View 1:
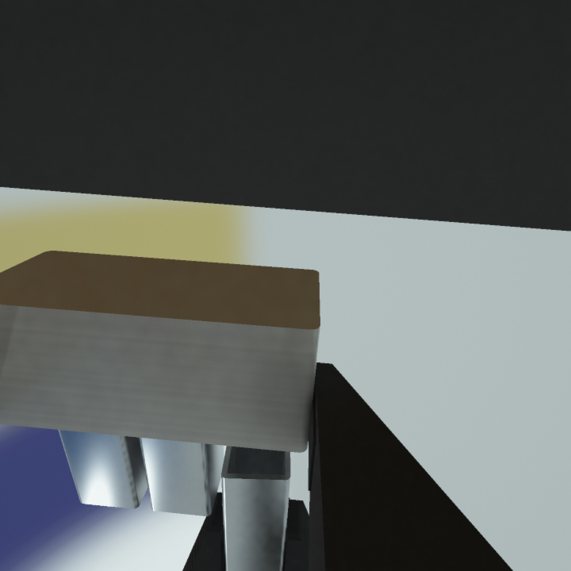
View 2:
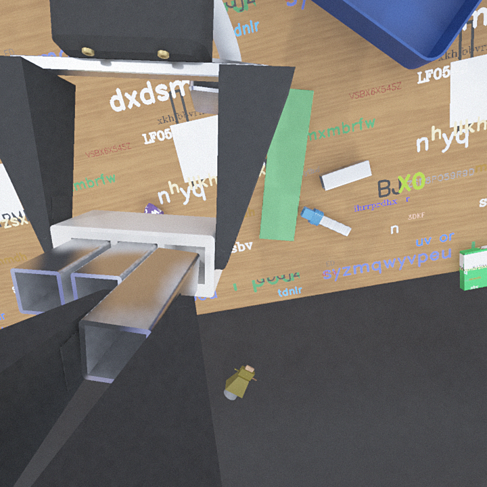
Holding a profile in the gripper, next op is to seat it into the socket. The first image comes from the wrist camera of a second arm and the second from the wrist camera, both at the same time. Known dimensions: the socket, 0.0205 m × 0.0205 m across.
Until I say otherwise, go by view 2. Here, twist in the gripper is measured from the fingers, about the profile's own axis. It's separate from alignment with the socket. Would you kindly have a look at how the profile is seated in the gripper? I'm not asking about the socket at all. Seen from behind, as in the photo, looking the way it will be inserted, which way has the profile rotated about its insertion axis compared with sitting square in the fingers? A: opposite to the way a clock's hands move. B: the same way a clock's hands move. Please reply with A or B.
B
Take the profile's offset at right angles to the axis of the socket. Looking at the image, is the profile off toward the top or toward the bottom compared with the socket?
It's off toward the top of the image.
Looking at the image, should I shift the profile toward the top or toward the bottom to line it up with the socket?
Shift it toward the bottom of the image.
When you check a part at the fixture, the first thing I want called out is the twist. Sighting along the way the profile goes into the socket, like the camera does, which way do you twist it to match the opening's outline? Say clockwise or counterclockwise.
counterclockwise
